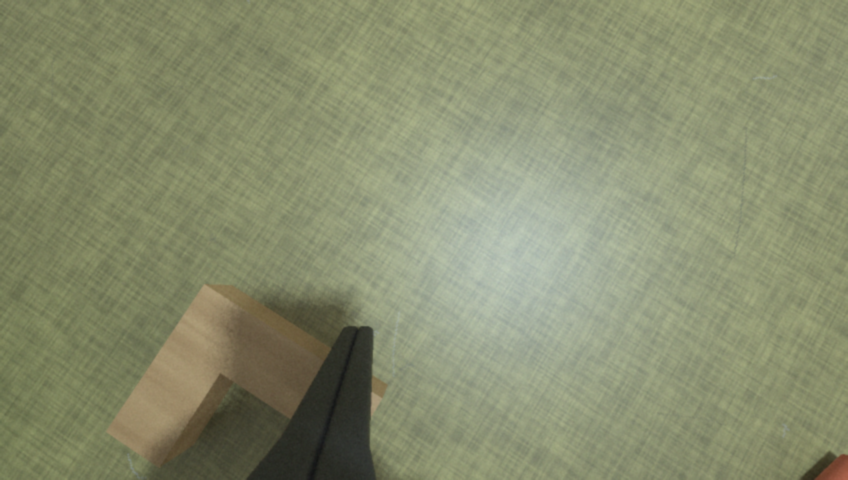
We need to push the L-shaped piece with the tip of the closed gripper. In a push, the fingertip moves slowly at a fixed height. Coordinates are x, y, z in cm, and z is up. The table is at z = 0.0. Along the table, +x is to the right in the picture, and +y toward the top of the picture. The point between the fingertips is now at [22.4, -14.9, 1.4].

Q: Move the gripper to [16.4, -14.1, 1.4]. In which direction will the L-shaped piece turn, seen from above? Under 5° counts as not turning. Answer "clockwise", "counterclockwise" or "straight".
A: counterclockwise

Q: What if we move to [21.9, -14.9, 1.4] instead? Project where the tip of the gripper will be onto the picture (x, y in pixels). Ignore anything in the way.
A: [345, 331]
